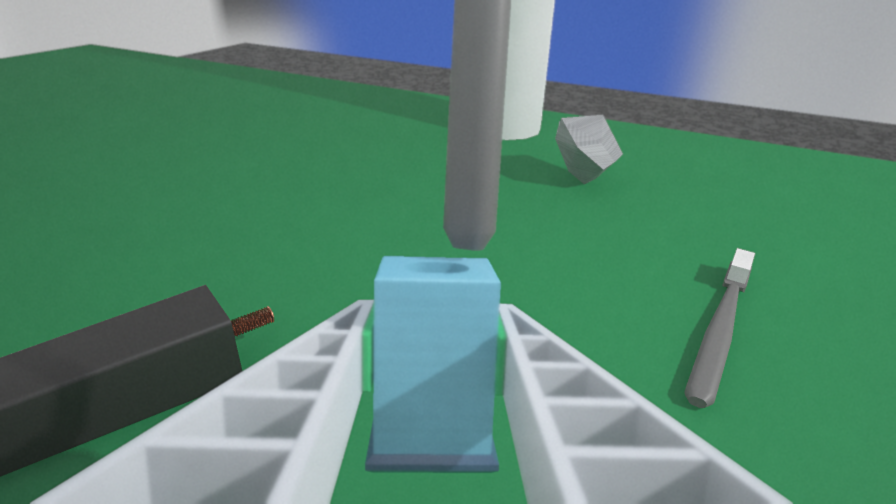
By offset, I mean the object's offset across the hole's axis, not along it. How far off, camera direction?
8 mm too far from the camera.

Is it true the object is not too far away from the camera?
No

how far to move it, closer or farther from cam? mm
closer, 8 mm

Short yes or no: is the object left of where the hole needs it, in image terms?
No

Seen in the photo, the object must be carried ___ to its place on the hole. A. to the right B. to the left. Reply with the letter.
B

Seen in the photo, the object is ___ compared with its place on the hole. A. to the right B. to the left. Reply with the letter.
A
